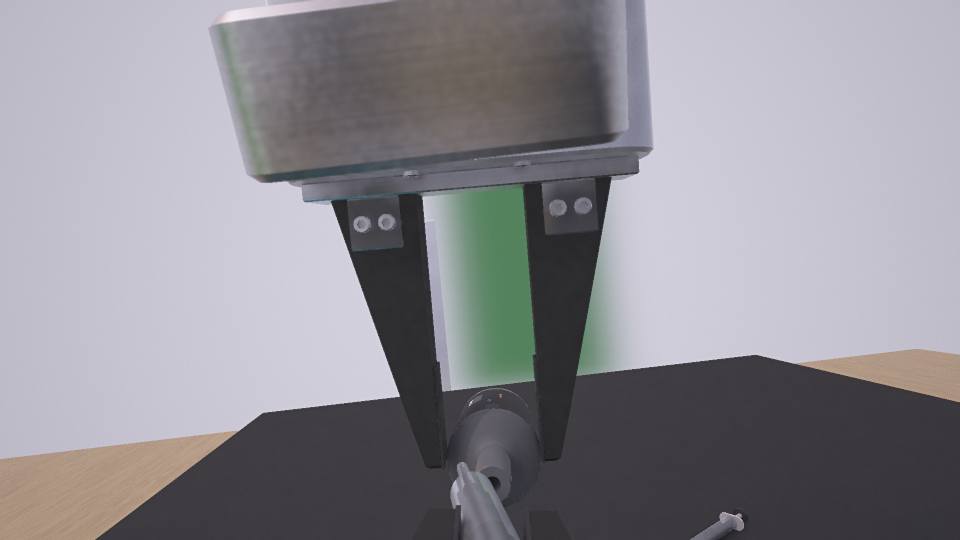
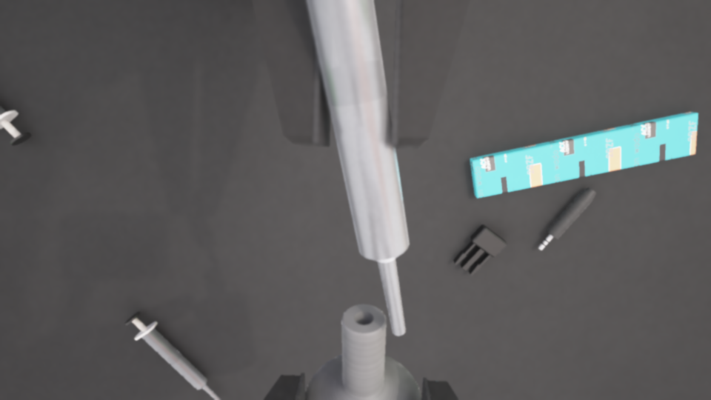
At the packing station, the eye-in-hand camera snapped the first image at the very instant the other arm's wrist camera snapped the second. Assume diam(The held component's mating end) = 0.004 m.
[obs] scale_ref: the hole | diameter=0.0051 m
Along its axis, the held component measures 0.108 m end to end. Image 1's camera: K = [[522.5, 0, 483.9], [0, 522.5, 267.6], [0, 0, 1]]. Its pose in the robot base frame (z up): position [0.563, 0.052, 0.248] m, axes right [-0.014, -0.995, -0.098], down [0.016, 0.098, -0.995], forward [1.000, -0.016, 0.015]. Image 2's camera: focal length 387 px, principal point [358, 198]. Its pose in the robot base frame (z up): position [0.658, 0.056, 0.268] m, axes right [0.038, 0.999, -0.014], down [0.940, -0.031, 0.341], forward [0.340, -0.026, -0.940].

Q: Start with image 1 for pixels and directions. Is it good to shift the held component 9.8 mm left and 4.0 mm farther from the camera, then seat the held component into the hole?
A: Not yet. That move goes the wrong way. Tilt the held component's rear end 10° left and 2° farther from the camera, pivoting on its tip. Shift the held component 9.8 mm right and 4.0 mm farther from the camera. Then slide it straight in.

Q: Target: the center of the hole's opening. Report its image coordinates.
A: [492, 484]

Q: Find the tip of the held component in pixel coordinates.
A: [462, 467]

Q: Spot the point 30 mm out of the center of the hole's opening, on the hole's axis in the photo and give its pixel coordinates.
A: [489, 524]

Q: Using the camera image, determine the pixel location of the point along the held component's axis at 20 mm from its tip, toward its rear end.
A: [469, 488]

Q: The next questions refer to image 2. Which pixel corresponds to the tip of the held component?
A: [399, 331]

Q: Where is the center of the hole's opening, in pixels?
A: [363, 318]

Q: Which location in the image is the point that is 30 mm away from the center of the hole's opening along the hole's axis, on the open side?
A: [365, 214]

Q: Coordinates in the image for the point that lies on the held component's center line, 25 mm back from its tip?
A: [383, 242]

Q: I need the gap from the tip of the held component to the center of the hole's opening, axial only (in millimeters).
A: 1.8

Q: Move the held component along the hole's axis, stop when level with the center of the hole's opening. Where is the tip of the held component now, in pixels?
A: [398, 336]

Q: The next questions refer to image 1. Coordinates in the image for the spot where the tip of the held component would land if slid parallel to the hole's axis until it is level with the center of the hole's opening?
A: [462, 465]

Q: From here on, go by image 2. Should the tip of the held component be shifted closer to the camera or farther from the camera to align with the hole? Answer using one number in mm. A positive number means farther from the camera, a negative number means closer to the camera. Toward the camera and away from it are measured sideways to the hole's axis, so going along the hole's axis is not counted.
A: 5.8

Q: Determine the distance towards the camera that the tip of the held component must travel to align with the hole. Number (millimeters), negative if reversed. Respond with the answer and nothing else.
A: -5.8
